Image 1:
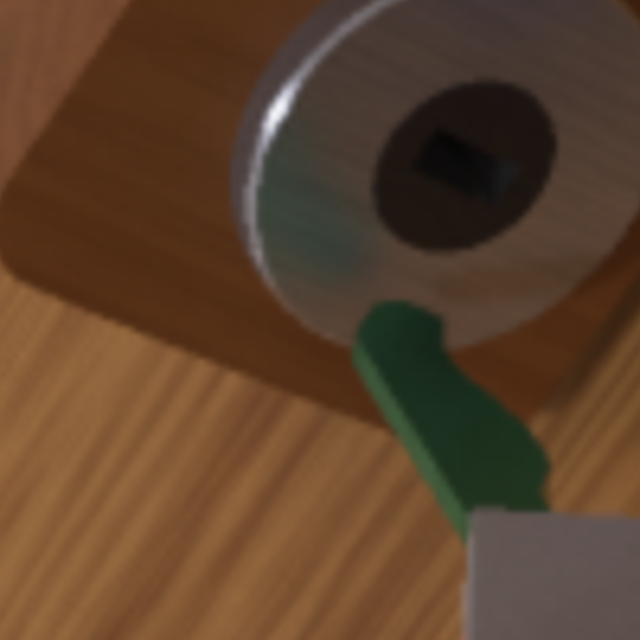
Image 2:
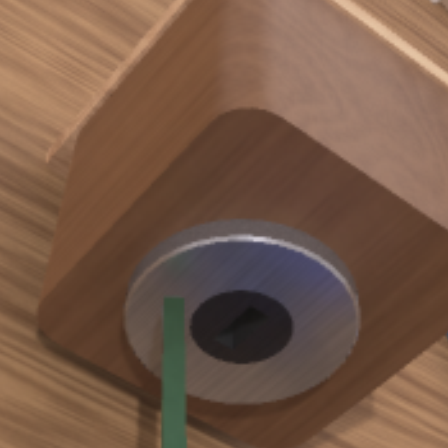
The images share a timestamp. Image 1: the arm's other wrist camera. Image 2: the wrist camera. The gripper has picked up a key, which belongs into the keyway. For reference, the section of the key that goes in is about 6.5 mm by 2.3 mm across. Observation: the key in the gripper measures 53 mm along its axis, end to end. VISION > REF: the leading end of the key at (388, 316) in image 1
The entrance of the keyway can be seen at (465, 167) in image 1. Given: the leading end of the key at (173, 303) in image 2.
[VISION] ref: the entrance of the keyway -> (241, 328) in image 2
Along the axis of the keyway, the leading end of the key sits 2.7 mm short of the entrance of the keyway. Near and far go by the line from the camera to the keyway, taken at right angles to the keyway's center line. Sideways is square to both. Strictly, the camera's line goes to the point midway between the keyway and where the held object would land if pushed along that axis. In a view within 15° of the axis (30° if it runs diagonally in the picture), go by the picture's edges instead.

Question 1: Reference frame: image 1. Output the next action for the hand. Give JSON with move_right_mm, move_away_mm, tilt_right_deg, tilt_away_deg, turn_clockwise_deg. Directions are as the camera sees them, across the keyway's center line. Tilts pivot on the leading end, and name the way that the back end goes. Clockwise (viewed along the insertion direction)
{"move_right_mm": 9.5, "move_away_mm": -3.7, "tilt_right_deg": 2, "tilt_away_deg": 5, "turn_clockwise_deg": 35}
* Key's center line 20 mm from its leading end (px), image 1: (500, 490)
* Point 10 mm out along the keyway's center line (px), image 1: (533, 250)
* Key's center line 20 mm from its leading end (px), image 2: (173, 426)
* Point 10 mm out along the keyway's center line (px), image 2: (240, 388)
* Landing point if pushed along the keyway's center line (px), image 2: (174, 288)
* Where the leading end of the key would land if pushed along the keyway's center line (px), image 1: (371, 294)
